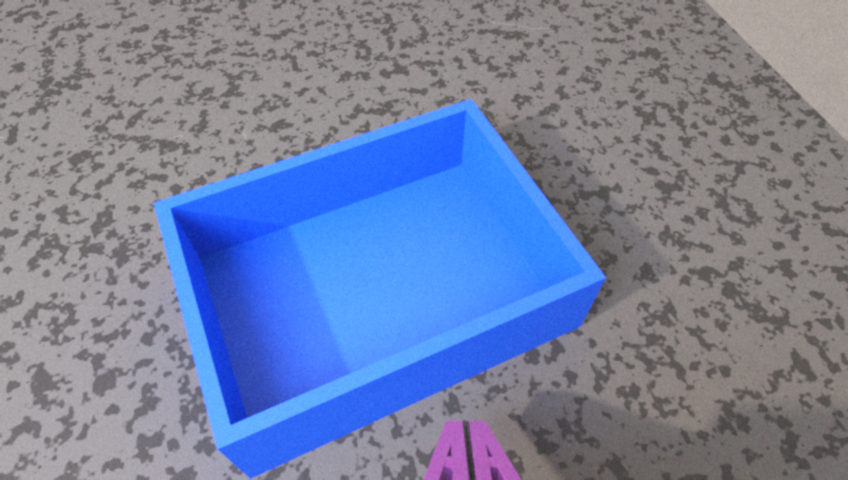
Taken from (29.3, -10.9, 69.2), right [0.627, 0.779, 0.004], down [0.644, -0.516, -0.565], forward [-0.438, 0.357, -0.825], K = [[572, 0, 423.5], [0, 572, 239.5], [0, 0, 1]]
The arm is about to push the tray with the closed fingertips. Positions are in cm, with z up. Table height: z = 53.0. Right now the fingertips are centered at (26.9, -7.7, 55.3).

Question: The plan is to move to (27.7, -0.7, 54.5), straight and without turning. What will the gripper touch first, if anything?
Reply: Nothing

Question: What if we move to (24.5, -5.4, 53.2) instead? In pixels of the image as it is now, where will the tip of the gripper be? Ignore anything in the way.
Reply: (464, 343)
